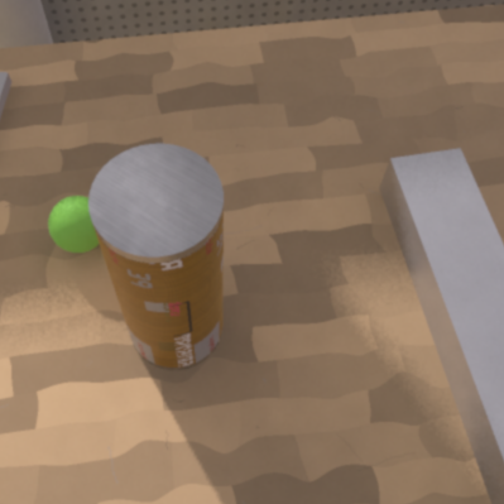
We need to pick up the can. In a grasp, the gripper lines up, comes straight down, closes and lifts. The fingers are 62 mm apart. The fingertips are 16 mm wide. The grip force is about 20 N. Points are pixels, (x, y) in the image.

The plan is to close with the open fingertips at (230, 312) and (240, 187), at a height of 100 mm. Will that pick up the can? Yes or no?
No
